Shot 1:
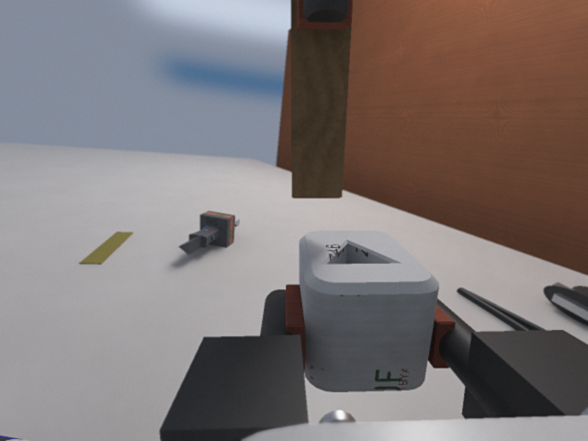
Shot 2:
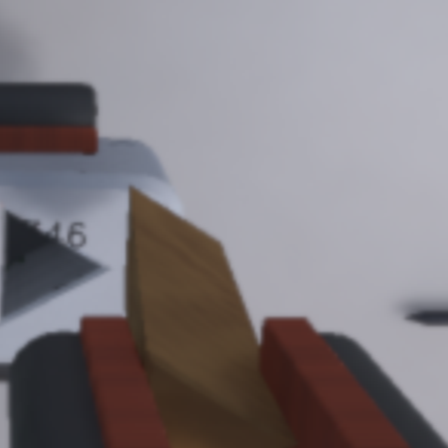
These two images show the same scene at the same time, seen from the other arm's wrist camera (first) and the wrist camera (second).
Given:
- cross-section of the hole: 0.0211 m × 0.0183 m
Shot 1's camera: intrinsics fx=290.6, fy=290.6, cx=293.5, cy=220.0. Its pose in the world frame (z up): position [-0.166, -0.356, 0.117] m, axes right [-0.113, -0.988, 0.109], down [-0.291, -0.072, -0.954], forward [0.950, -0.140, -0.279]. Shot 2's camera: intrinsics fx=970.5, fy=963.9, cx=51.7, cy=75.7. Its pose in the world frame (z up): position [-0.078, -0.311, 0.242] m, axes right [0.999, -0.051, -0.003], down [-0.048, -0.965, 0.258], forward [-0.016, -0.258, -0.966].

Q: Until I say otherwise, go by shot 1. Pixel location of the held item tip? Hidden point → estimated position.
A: (315, 195)

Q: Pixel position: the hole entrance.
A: (355, 254)

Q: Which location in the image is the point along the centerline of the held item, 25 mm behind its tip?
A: (317, 122)

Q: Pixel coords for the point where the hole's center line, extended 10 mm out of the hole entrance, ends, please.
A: (357, 223)

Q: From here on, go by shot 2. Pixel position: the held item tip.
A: (157, 237)

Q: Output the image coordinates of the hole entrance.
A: (34, 266)

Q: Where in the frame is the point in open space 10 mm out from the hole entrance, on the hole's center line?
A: (34, 287)

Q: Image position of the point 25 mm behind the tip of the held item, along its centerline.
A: (167, 294)

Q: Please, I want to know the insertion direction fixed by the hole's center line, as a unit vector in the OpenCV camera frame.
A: [-0.01, -0.15, 0.99]

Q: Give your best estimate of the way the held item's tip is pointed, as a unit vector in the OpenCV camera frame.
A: [0.05, -0.15, 0.99]

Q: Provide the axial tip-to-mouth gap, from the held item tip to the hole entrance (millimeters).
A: 15.1 mm

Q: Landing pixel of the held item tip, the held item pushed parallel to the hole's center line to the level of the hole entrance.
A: (147, 210)

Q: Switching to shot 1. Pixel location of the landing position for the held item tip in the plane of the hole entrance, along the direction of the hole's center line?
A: (314, 234)

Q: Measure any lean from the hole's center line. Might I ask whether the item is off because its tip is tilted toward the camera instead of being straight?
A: No

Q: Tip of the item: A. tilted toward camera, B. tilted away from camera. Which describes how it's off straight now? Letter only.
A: B

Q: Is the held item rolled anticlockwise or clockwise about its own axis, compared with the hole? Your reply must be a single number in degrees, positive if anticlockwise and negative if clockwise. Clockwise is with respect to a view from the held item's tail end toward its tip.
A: -1

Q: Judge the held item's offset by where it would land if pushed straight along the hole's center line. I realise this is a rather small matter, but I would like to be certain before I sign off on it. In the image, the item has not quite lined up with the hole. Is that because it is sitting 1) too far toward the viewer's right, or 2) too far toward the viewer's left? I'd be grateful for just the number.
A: 2

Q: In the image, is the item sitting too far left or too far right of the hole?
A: Left

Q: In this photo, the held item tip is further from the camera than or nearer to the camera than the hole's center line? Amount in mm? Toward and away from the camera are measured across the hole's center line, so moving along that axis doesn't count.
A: further, 17.4 mm

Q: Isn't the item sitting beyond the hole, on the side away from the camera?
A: Yes

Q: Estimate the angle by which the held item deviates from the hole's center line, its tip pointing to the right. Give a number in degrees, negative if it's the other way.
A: 0
